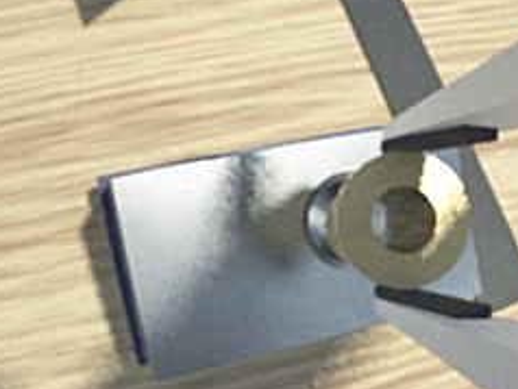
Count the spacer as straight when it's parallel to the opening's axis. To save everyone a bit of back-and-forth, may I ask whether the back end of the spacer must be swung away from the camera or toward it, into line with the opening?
Away
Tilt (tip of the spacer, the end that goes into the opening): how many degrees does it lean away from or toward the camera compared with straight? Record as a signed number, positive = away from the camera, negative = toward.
9.8°
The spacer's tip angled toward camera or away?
away
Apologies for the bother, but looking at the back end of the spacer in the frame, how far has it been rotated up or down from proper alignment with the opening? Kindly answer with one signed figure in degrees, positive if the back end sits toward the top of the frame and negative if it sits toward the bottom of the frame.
+2.5°
